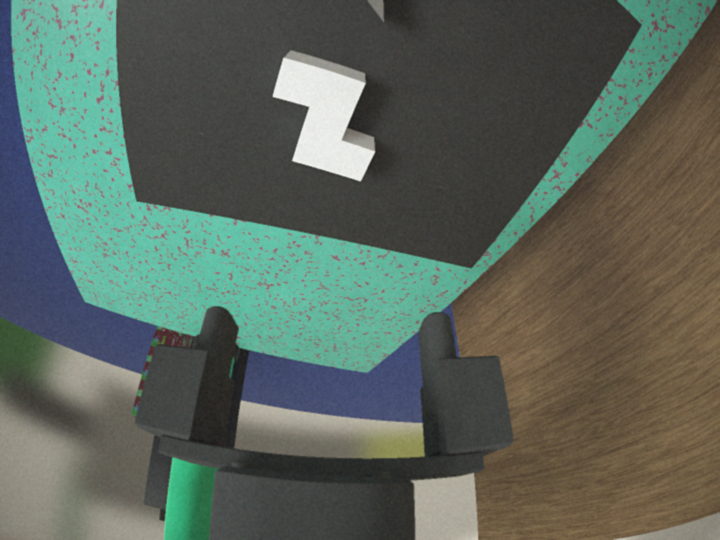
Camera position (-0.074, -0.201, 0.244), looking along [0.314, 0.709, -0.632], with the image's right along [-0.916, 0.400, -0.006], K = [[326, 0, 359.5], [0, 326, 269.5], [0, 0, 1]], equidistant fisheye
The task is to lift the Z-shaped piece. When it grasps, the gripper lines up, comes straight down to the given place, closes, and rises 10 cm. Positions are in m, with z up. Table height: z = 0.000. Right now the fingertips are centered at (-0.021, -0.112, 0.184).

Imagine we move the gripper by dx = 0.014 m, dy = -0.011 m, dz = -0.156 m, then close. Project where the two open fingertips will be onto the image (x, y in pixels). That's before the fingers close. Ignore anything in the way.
(271, 123) and (367, 122)

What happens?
The fingers miss it, and close on air.
